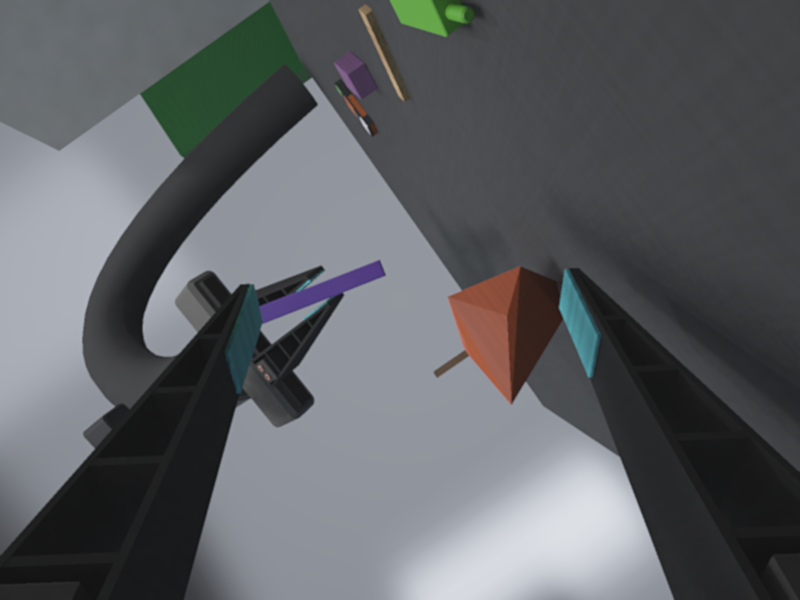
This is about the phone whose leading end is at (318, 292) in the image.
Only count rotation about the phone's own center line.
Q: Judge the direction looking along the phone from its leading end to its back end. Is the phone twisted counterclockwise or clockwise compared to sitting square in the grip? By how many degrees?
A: clockwise, 16°

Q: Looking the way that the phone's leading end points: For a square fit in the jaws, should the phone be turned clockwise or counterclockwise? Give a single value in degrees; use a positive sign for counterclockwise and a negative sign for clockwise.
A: -16
